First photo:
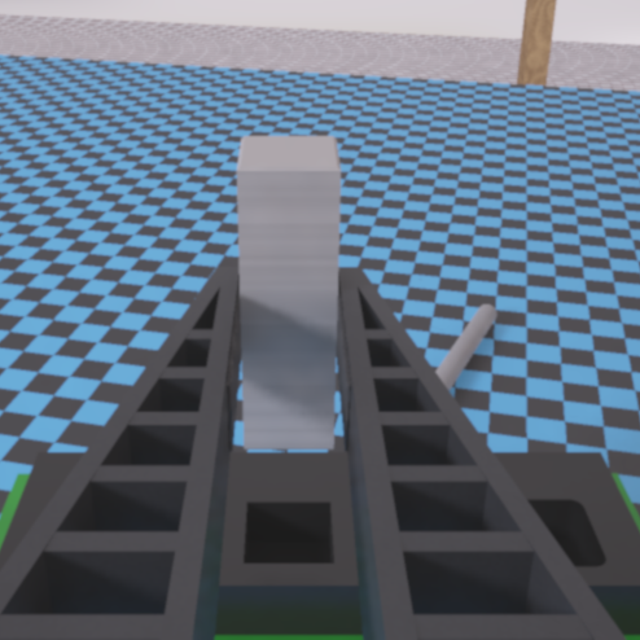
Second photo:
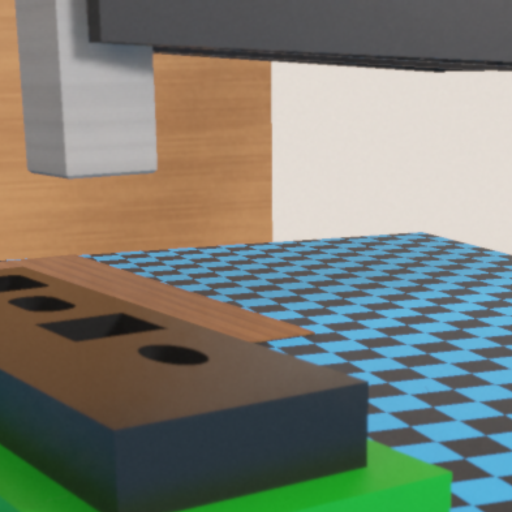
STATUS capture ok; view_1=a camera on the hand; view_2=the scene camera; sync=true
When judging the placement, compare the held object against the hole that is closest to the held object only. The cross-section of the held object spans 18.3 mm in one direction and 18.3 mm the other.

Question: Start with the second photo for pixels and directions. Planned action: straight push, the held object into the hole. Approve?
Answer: Yes. It's lined up and straight, so slide it straight in.
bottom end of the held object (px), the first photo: (288, 424)
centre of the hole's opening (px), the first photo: (288, 531)
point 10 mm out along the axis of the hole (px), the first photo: (288, 496)
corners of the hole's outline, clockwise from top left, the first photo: (247, 502), (330, 502), (334, 563), (243, 563)
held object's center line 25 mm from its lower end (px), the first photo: (288, 322)
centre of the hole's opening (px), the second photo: (100, 326)
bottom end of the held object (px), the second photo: (91, 173)
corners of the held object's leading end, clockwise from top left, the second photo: (31, 173), (112, 167), (152, 173), (68, 179)
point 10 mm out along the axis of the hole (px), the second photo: (97, 275)
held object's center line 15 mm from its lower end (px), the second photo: (86, 89)
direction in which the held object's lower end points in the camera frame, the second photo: [0.02, 0.94, 0.33]
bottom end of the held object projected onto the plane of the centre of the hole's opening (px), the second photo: (100, 326)
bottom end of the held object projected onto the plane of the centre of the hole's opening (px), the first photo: (288, 531)
